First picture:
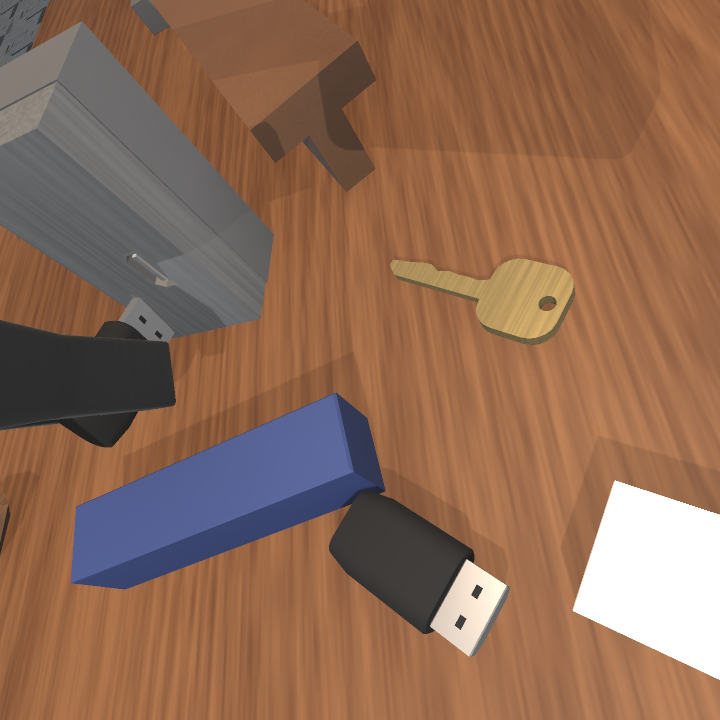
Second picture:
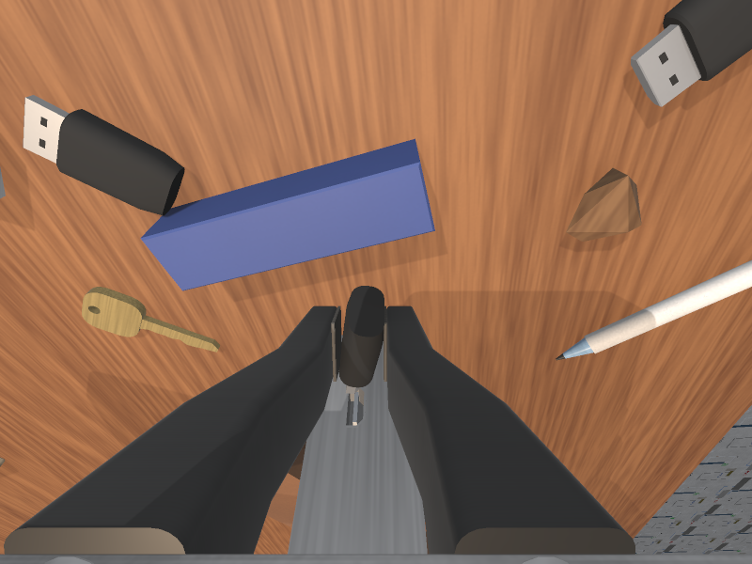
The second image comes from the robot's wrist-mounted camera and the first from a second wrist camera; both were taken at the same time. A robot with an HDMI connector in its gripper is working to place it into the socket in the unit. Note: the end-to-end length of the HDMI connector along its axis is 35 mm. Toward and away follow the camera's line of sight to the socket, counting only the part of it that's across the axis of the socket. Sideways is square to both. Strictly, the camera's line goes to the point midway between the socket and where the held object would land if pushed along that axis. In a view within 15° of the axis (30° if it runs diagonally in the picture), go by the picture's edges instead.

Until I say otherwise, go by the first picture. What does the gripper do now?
Swing the HDMI connector's back end 14° to the right, pivoting on its leading end. Move the HDMI connector 3 mm to the left and 2 mm nearer to the camera. Then push it straight in.
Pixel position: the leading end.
(152, 315)
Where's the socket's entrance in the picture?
(148, 271)
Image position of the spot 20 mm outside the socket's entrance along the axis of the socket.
(132, 336)
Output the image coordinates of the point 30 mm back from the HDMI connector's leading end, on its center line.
(93, 412)
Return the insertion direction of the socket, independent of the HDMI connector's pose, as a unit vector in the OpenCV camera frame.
[0.04, -0.89, 0.45]
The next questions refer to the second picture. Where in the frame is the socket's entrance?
(355, 405)
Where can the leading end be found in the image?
(354, 373)
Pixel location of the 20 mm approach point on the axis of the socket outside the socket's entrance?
(352, 366)
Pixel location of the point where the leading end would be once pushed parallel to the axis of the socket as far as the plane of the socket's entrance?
(355, 394)
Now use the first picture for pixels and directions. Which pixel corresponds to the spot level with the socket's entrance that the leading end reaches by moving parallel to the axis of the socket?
(160, 280)
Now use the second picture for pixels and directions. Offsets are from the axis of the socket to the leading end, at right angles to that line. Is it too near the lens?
No
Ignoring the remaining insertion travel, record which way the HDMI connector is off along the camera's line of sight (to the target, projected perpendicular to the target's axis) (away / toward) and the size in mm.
Away, 4 mm
